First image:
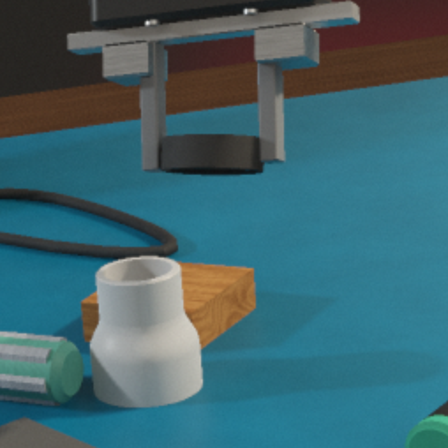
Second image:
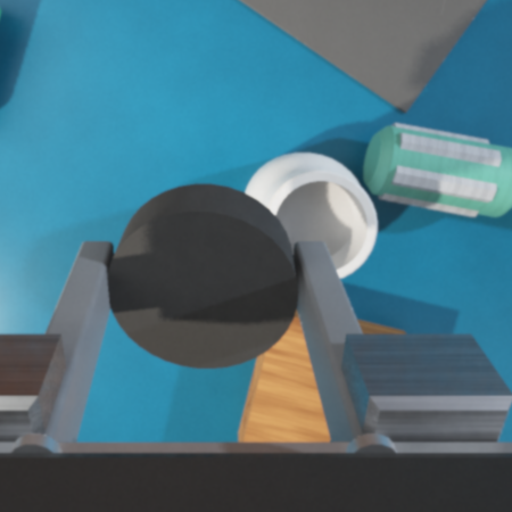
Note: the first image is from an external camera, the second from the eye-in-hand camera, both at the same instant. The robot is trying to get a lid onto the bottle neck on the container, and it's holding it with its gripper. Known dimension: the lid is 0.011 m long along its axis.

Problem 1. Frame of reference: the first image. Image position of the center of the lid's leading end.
(212, 171)
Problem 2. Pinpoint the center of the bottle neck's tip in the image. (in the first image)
(137, 269)
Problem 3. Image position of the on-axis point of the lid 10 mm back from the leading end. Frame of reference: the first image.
(213, 142)
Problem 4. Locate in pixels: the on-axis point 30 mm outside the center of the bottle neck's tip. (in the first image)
(130, 189)
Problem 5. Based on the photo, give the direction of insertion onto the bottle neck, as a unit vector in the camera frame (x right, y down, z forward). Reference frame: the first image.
[0.15, 0.91, 0.37]
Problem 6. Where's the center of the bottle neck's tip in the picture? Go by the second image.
(320, 227)
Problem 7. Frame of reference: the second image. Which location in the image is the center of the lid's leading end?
(205, 261)
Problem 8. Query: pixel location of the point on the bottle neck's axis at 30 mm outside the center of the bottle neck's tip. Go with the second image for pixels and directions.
(345, 247)
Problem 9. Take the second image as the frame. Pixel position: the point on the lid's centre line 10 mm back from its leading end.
(201, 291)
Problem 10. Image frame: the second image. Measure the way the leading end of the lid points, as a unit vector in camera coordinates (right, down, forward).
[0.07, -0.42, 0.90]
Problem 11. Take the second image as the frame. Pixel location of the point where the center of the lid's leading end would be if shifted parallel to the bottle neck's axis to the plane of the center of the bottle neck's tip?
(212, 234)
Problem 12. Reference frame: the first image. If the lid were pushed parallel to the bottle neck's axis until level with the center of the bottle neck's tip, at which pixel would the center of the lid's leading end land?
(218, 267)
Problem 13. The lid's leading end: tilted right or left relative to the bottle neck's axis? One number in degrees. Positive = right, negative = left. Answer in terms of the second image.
1
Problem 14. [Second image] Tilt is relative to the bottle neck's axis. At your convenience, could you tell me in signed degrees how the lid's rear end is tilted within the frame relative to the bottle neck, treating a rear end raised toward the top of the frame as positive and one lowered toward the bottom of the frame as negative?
-21°
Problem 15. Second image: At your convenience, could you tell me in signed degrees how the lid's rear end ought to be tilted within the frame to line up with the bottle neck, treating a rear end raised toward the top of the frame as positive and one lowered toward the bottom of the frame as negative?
+21°
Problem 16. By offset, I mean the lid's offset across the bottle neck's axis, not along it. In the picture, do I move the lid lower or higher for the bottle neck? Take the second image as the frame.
Move it higher in the picture.
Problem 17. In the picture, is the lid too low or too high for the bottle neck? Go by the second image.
It's too low in the picture.
